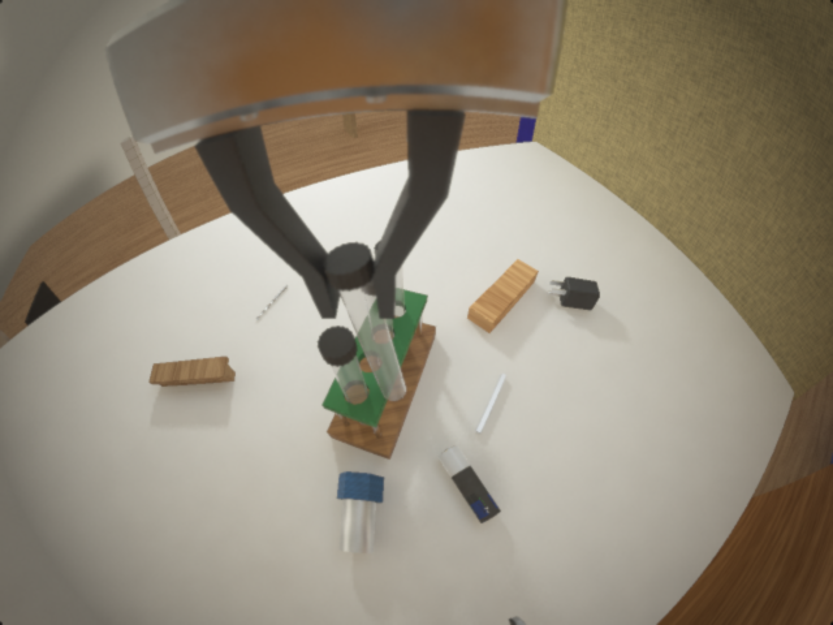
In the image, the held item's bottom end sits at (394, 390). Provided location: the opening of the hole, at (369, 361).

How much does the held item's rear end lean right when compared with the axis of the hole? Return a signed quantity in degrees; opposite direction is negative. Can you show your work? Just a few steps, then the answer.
Tip at (394, 390)
50 mm back along its center line: (379, 349)
If it were straight, that would be at (388, 353)
The difference has a component of 8.5 px left
At about 1.86 px/mm, that's 8.5 / 1.86 = 4.6 mm
Its rear end leans asin(4.6 / 50) = 5° that way, so its tip points right
Final answer: -5
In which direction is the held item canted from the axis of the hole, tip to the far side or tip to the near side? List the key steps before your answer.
If it were straight, the held item would be seen about 24° from end-on
It's seen about 28° from end-on
Its rear end leans 28 - 24 = 4° to the far side, so its tip points to the near side
Final answer: near side
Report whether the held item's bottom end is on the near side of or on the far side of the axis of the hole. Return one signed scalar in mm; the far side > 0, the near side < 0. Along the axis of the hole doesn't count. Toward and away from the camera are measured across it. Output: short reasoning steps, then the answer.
Tip at (394, 390), hole at (369, 361)
Gap along the axis ≈ 1.0 mm
Pushed straight in, it lands at (394, 391)
Its miss has a component of 34.6 px to the near side
Scale that way ≈ 1.29 px/mm
Offset = 34.6 / 1.29 = 26.8 mm
Final answer: -26.8
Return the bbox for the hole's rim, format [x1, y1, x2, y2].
[357, 350, 382, 372]
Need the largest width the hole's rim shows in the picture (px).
25
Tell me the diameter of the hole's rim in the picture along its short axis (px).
22
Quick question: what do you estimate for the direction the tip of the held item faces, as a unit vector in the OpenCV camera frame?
[0.11, 0.64, 0.76]
